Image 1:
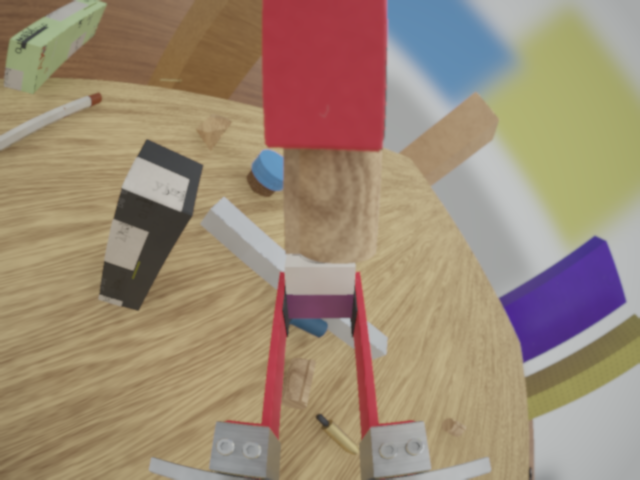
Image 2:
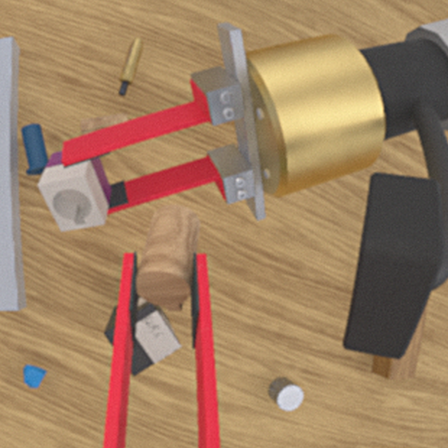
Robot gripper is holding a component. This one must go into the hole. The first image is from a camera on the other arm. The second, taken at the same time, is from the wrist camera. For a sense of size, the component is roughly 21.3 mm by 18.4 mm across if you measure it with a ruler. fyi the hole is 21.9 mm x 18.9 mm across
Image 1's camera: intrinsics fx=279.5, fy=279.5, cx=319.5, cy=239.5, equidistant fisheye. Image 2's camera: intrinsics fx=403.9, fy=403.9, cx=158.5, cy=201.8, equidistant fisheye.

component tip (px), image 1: [336, 248]
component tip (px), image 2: [176, 223]
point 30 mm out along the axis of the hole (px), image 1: [319, 187]
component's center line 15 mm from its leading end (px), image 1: [338, 184]
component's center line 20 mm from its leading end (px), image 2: [168, 261]
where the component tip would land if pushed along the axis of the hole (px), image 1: [333, 337]
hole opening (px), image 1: [319, 252]
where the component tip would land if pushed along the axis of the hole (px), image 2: [175, 178]
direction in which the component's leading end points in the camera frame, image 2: [0.17, -0.63, 0.76]
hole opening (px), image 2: [71, 205]

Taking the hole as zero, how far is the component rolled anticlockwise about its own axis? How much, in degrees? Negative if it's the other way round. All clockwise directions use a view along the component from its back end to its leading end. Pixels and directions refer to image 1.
9

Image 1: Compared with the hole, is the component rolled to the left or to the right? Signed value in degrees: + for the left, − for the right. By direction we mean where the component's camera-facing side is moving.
-9

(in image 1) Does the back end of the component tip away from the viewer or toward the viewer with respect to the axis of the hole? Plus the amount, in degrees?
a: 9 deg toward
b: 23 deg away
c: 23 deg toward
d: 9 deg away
d

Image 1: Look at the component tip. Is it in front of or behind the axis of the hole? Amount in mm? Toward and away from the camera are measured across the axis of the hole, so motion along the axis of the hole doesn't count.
in front, 50.4 mm

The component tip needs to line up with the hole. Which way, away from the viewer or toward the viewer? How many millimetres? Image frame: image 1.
away, 50.4 mm
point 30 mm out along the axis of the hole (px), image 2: [58, 250]
